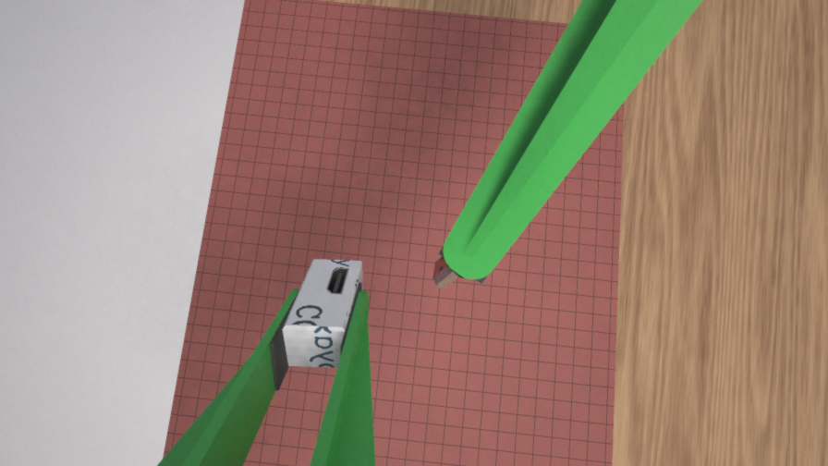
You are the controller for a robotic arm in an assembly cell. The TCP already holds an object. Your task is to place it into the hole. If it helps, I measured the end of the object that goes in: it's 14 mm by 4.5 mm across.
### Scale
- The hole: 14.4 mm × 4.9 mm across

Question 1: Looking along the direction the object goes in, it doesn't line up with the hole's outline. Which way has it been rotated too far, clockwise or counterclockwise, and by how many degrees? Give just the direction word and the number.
clockwise 6
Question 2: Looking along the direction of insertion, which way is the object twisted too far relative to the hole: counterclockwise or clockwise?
clockwise
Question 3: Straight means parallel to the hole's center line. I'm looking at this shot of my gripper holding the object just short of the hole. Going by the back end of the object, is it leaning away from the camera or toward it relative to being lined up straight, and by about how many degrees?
Toward the camera, 12°
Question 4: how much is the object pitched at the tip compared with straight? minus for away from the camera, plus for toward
-12°
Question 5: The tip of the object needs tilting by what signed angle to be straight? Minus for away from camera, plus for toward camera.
+12°
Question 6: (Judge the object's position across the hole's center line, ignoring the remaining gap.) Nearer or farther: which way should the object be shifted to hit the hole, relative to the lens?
Nearer
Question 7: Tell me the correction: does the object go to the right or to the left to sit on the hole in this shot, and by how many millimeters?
To the left, 35.1 millimeters
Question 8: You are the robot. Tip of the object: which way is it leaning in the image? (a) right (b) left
b
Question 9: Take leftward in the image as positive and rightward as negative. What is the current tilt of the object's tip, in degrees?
38°
